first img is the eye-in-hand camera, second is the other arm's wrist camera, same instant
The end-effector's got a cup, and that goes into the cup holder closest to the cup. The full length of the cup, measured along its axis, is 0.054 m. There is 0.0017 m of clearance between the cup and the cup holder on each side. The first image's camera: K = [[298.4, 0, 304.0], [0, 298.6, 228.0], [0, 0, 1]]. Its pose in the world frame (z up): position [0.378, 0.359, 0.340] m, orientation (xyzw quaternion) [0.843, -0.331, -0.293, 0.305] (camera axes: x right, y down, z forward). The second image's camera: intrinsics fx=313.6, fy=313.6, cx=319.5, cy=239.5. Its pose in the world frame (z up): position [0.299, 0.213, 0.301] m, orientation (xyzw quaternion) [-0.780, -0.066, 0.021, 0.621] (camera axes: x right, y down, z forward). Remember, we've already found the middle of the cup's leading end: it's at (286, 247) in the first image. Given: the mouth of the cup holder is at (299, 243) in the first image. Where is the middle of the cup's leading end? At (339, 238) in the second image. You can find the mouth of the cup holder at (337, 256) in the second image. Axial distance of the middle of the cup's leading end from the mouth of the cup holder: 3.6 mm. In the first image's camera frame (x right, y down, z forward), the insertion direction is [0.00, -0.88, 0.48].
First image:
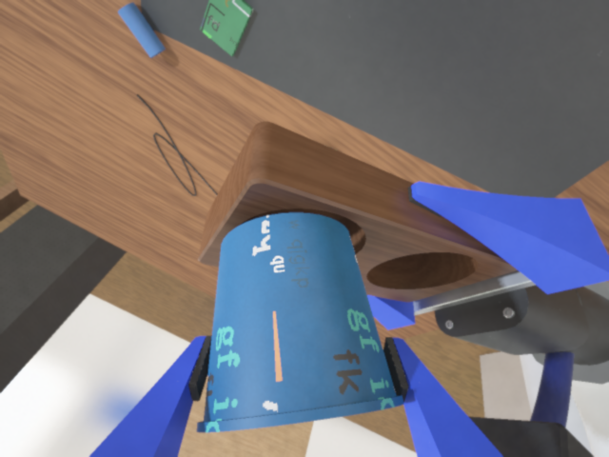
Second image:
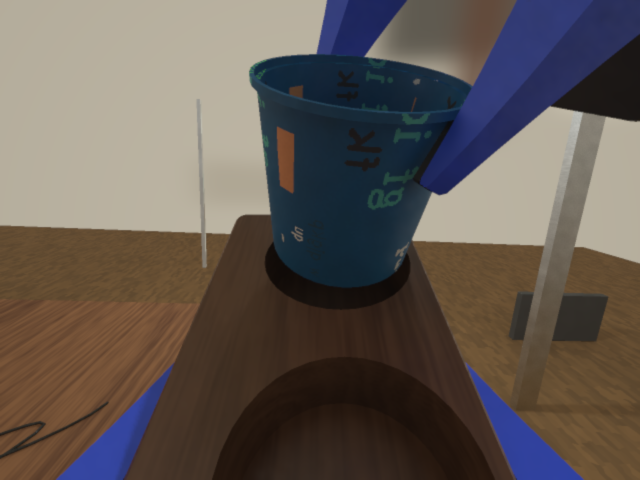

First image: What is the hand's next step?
Tilt the cup's back end 7 degrees to the left, pivoting on its leading end. Shift the cup 5 mm to the right and 4 mm away from the viewer. Then slide it straight in.

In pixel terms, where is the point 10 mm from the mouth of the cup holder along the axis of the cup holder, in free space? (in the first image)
(299, 267)

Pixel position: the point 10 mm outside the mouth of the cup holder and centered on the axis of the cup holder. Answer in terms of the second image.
(337, 232)

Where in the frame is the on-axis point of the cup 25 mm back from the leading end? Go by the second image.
(348, 176)

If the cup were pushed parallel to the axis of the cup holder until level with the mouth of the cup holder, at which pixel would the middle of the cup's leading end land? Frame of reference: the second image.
(339, 246)

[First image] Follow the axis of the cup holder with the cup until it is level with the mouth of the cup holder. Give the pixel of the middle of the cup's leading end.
(287, 239)
